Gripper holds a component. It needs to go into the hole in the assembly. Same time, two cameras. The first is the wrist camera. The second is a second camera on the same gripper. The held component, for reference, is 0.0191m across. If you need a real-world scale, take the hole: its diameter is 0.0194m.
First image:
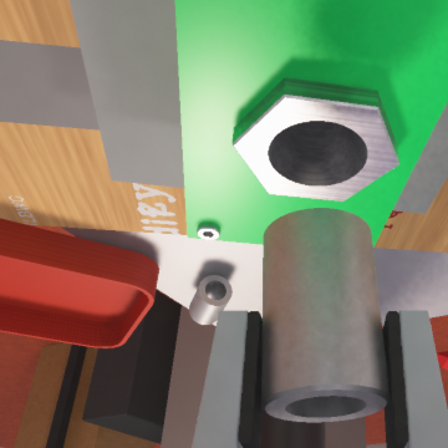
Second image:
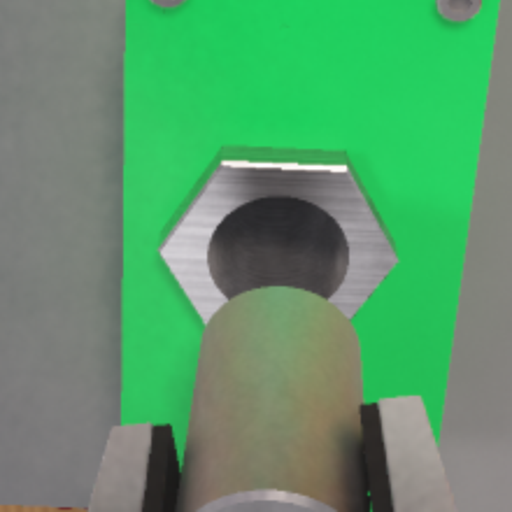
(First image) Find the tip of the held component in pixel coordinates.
(317, 238)
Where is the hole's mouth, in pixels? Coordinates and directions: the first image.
(317, 155)
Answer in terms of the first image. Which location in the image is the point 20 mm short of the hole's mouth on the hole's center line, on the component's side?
(317, 244)
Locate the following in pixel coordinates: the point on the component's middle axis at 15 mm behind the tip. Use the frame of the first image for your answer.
(321, 317)
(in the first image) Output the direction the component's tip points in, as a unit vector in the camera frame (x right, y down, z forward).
[-0.05, -0.85, 0.53]
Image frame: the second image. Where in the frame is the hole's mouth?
(278, 257)
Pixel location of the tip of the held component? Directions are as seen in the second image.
(280, 353)
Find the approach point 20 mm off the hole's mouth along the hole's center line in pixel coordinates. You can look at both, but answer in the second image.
(280, 361)
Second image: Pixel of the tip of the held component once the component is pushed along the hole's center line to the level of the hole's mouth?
(277, 257)
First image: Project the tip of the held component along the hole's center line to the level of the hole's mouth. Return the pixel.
(318, 156)
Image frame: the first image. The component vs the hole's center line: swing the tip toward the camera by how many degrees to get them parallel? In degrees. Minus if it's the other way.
0
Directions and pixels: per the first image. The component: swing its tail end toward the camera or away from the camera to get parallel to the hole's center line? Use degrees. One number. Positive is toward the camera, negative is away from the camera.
0
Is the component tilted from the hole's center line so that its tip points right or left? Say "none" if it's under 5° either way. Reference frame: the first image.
none
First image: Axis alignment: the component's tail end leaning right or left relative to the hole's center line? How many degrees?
right, 3°
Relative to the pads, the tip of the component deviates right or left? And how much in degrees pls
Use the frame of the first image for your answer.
left, 3°
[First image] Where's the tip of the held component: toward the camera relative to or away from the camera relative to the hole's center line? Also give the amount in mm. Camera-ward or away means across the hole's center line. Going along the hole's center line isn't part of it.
away, 0.1 mm
